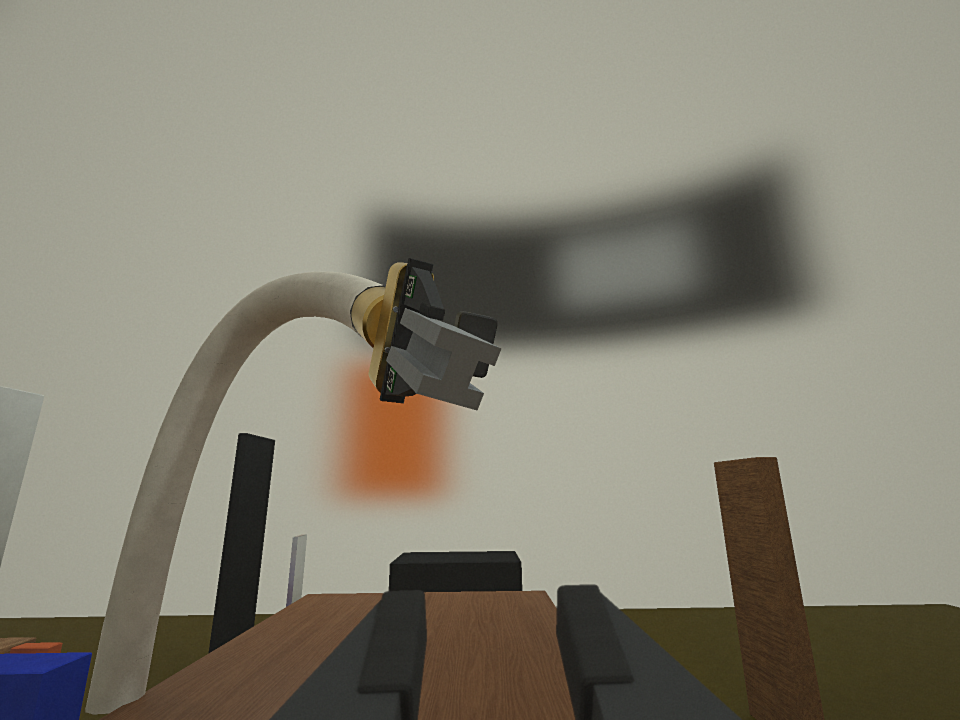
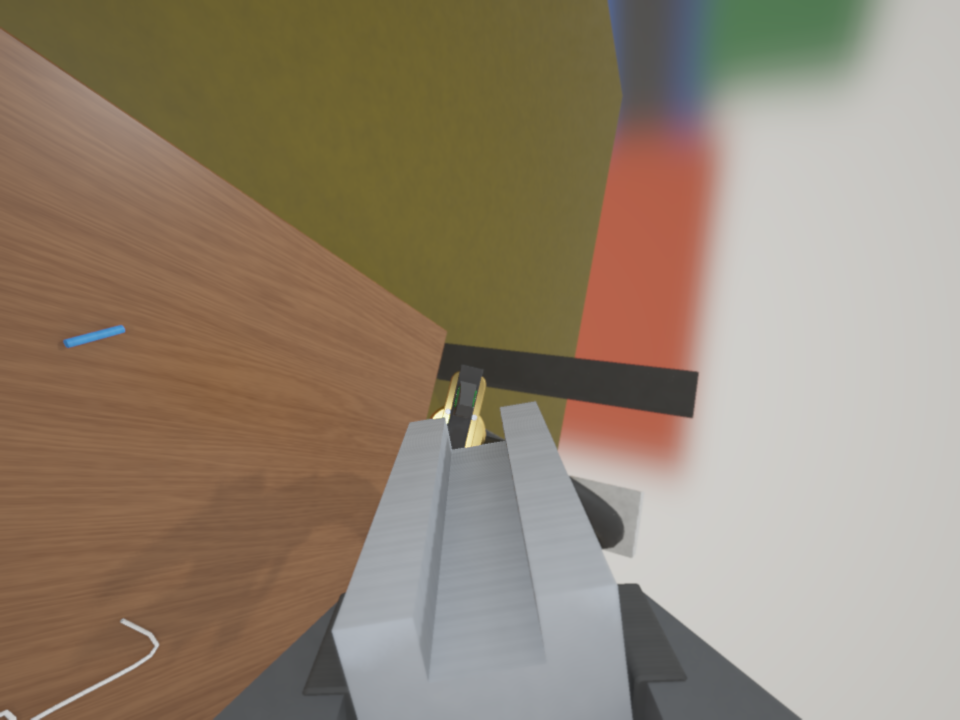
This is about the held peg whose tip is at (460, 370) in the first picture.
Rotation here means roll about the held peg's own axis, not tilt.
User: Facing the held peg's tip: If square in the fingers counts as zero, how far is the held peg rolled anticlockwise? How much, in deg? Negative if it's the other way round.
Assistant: -8.6
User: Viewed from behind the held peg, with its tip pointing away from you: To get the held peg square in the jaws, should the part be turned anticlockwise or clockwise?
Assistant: clockwise
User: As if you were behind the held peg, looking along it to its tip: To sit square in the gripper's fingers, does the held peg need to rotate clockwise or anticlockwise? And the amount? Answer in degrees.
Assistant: 8.6° clockwise
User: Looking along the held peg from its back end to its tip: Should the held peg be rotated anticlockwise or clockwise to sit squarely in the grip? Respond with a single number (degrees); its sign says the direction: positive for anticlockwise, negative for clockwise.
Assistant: -8.6
